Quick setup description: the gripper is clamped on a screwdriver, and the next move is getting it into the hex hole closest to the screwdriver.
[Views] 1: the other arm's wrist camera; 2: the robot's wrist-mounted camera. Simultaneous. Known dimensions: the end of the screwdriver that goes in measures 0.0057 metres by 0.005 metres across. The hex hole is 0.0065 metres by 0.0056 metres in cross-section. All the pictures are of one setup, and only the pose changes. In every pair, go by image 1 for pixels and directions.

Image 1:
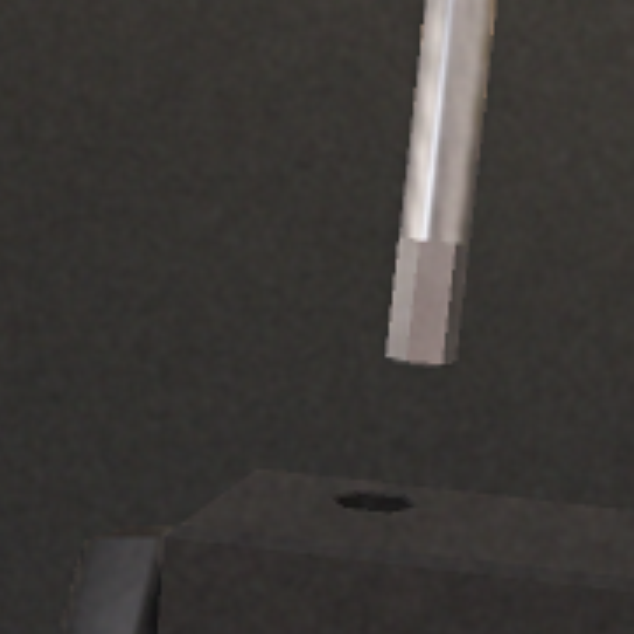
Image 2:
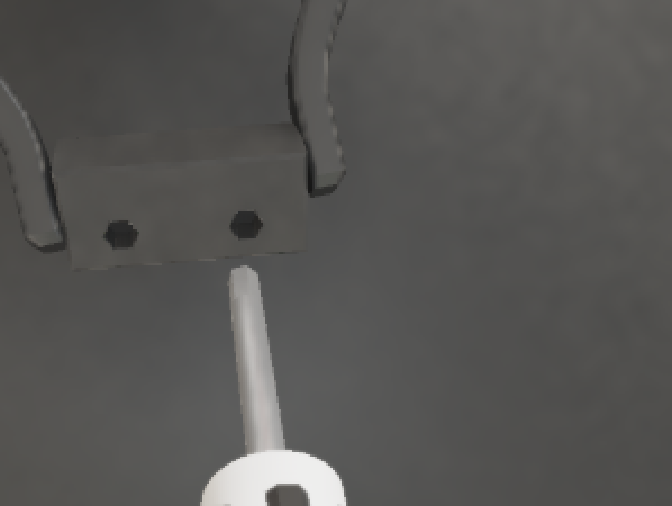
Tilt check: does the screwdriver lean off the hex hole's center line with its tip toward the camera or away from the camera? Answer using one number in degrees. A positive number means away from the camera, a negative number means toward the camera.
-2

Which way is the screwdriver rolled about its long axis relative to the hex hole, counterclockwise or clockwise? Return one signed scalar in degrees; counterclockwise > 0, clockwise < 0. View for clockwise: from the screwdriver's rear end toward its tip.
15

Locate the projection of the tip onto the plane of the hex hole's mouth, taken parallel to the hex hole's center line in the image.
[410, 488]

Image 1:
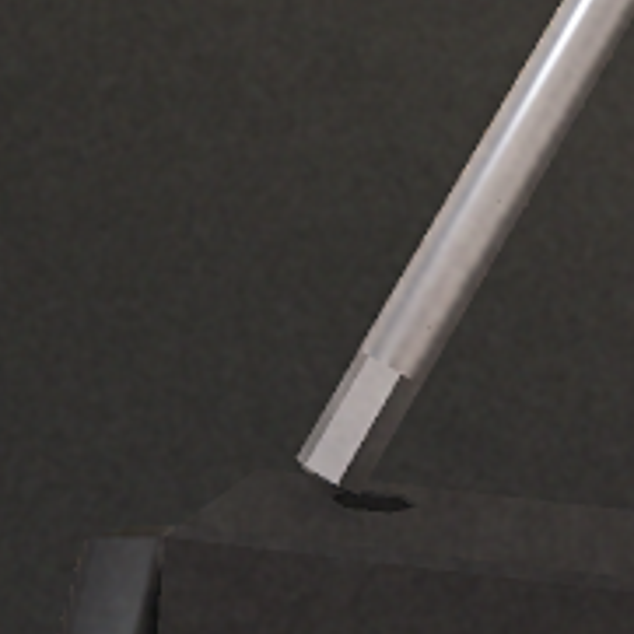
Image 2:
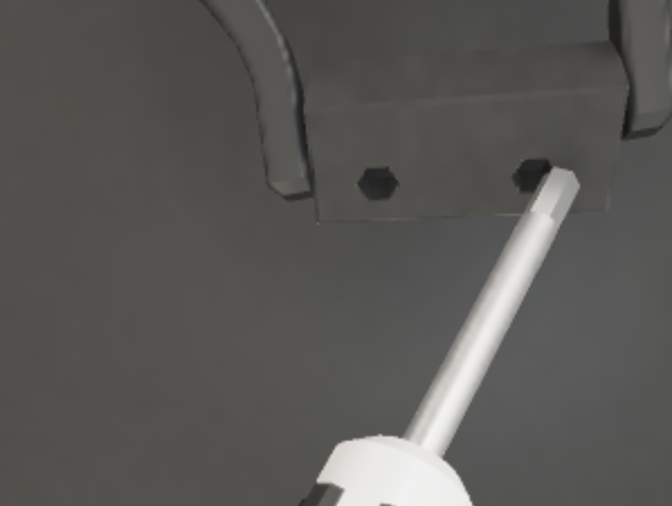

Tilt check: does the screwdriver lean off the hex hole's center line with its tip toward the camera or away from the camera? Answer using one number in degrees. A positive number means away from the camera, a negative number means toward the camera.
-9

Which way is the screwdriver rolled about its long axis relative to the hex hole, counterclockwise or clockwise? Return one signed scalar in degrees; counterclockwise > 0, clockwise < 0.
-3

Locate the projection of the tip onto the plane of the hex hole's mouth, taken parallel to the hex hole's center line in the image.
[324, 494]
